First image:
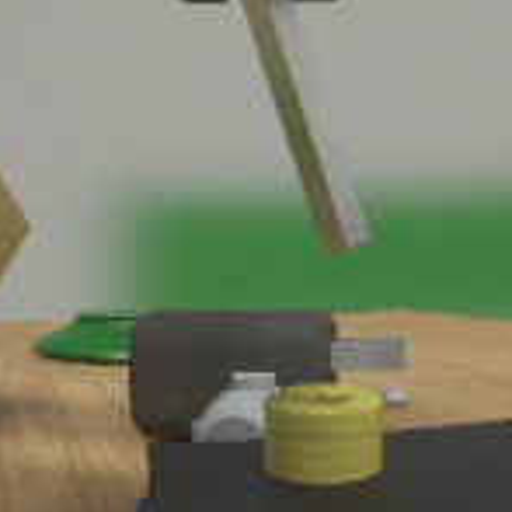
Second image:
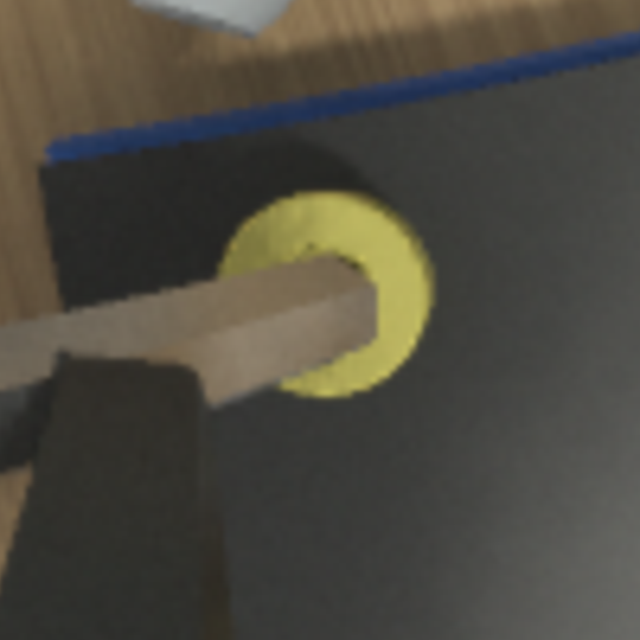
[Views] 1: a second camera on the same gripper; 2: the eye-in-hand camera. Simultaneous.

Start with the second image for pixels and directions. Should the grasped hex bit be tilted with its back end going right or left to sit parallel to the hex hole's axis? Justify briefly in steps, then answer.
Tip at [332, 307]
30 mm back along its center line: [89, 380]
If it were straight, that would be at [264, 360]
The difference has a component of 181.4 px left
At about 19.21 px/mm, that's 181.4 / 19.21 = 9.4 mm
Its back end leans asin(9.4 / 30) = 18° that way, so its tip points right
=> Right
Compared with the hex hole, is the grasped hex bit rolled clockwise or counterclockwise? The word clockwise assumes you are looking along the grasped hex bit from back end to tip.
Clockwise
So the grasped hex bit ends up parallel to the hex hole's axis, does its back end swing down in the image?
No
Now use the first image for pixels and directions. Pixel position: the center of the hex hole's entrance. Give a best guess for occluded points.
[323, 396]
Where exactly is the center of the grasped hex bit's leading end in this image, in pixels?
[347, 246]
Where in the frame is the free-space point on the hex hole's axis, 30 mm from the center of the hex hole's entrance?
[323, 190]
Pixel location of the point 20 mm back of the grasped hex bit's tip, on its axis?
[303, 114]
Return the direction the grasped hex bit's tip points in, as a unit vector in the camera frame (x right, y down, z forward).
[0.31, 0.95, -0.04]
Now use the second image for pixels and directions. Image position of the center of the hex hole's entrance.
[320, 295]
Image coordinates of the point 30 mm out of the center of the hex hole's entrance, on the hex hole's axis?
[262, 334]
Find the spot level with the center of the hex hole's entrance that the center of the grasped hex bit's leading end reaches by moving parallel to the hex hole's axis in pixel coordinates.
[363, 283]
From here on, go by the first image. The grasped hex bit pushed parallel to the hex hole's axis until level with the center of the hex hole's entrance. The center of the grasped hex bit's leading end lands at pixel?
[347, 394]
